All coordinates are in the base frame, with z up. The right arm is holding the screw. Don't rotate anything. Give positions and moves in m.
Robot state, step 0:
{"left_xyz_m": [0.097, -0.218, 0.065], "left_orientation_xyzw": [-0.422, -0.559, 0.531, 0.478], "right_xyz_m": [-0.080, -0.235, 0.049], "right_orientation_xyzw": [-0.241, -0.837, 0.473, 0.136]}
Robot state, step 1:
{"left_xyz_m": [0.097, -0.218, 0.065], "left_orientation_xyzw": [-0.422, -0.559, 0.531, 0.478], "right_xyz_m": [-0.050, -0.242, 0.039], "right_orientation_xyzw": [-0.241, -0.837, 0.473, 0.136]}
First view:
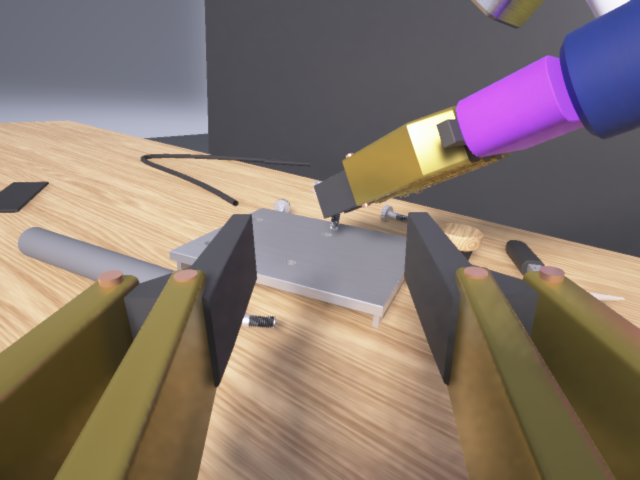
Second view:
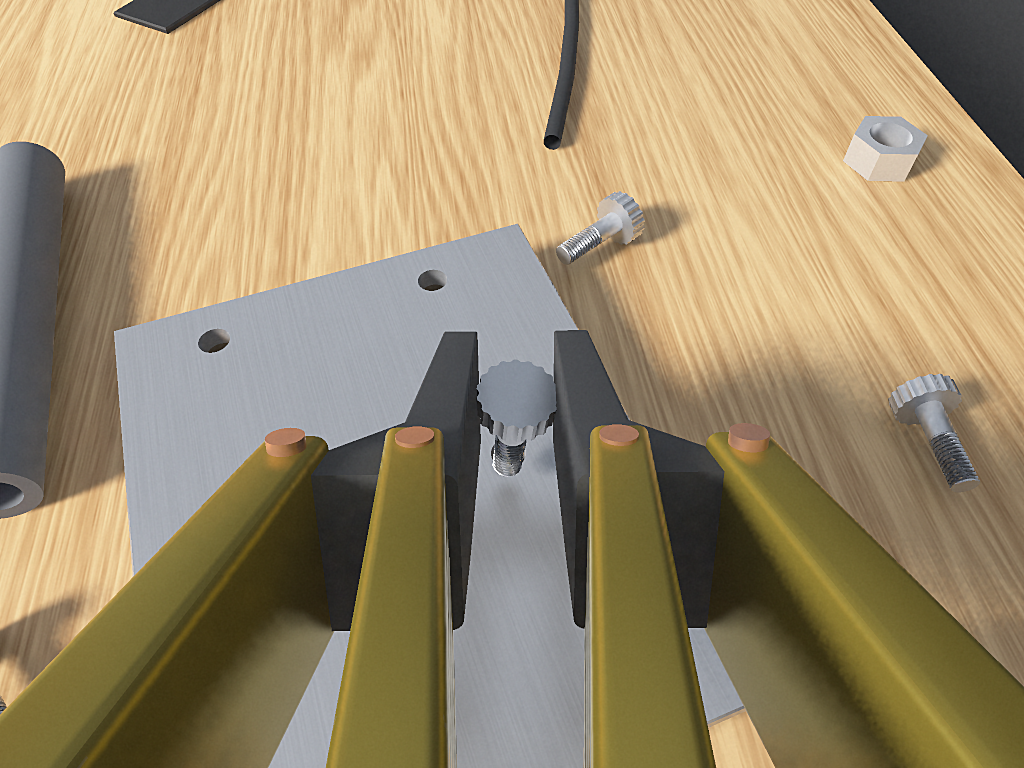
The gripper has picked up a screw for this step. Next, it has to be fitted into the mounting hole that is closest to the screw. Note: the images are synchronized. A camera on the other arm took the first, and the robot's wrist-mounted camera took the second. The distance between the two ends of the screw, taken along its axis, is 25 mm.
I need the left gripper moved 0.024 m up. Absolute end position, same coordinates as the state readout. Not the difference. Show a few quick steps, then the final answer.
Now at [0.097, -0.218, 0.065]
Move by [0.000, 0.000, 0.024]
x: 0.097 + 0.000 = 0.097
y: -0.218 + 0.000 = -0.218
z: 0.065 + 0.024 = 0.089
So: [0.097, -0.218, 0.089]
